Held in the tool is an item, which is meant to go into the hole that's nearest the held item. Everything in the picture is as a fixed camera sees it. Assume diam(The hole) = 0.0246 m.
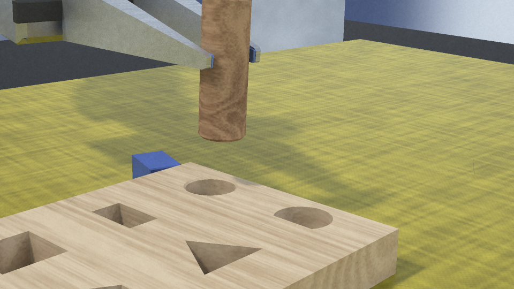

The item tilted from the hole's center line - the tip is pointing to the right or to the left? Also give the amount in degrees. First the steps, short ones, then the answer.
Tip at [221, 136]
50 mm back along its center line: [225, 32]
If it were straight, that would be at [222, 32]
The difference has a component of 3.6 px to the right
At about 2.16 px/mm, that's 3.6 / 2.16 = 1.7 mm
Its top leans asin(1.7 / 50) = 2° that way, so its tip points to the left
Answer: left, 2°
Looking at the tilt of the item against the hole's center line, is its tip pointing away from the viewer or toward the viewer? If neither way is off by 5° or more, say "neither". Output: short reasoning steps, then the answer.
If it were straight, the item would be seen about 74° from end-on
It's seen about 74° from end-on
Its top leans 74 - 74 = 0°
Answer: neither
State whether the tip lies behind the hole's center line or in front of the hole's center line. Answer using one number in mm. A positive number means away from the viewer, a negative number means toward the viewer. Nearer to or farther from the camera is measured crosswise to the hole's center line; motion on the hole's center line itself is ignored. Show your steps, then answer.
Tip at [221, 136], hole at [210, 186]
Gap along the axis ≈ 24.0 mm
Pushed straight in, it lands at [221, 183]
Its miss has a component of 2.9 px away from the viewer
Scale that way ≈ 0.69 px/mm
Offset = 2.9 / 0.69 = 4.2 mm
Answer: 4.2
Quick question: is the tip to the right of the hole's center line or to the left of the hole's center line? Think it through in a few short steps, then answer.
Tip at [221, 136], hole at [210, 186]
Gap along the axis ≈ 24.0 mm
Pushed straight in, it lands at [221, 183]
Its miss has a component of 11.0 px to the right
Scale that way ≈ 2.05 px/mm
Offset = 11.0 / 2.05 = 5.4 mm
Answer: right
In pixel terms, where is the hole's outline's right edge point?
[235, 185]
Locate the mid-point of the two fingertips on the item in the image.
[233, 59]
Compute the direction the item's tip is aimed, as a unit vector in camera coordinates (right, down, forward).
[-0.05, 0.96, 0.29]
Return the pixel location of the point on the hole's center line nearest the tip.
[210, 138]
